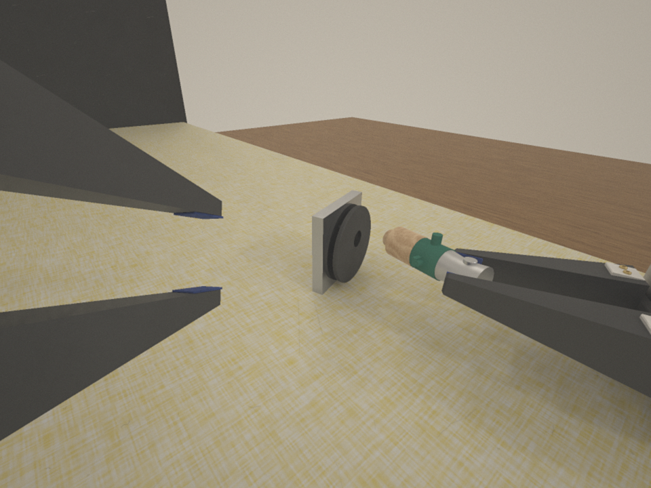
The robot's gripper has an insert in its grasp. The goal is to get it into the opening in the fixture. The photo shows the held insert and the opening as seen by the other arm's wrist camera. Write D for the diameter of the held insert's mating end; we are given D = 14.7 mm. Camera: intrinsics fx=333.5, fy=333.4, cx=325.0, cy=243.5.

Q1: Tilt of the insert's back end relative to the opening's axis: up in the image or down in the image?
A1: Down

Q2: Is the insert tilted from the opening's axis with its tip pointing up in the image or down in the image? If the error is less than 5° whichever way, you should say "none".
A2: Up

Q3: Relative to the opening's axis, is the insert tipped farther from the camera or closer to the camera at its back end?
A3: Closer

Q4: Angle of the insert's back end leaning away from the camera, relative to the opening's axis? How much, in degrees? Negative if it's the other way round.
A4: -24

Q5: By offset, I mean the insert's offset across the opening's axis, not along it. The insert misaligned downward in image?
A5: No

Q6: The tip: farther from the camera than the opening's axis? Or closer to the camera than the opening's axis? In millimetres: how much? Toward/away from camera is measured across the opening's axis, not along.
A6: Can't tell exactly from this view: probably between 9 mm closer and 2 mm farther. I'd look again from closer, or from another side.

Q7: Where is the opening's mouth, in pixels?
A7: [357, 238]

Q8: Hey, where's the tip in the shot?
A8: [388, 237]

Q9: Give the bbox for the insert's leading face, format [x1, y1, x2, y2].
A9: [382, 229, 394, 245]

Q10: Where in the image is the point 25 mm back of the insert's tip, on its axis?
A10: [411, 248]

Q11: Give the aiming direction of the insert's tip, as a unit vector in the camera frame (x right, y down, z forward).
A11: [-0.57, -0.36, 0.74]

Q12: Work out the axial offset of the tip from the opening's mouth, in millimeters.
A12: 28

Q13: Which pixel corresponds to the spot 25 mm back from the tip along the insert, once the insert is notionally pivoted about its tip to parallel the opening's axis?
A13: [418, 244]

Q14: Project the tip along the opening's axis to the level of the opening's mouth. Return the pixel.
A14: [357, 229]
